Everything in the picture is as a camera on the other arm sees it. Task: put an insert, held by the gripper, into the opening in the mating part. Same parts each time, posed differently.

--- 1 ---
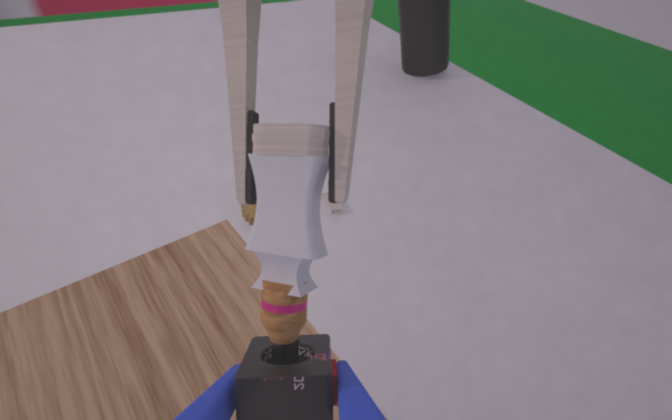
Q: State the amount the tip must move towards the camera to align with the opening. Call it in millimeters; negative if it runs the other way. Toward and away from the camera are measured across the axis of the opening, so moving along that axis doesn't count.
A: +1.4
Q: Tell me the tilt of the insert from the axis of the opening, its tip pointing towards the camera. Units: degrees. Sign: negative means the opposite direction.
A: -4
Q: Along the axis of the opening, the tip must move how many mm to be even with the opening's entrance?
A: 4.7 mm

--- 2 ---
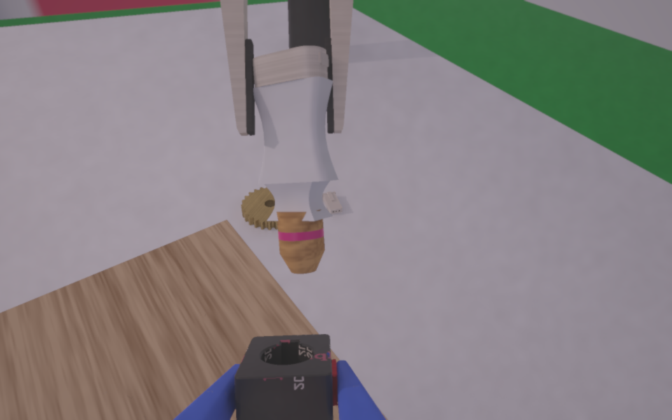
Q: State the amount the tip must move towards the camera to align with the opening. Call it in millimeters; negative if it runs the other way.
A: +2.8
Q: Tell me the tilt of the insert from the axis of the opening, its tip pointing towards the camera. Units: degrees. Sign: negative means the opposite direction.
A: -2
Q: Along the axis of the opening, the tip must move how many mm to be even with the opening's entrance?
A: 28.5 mm
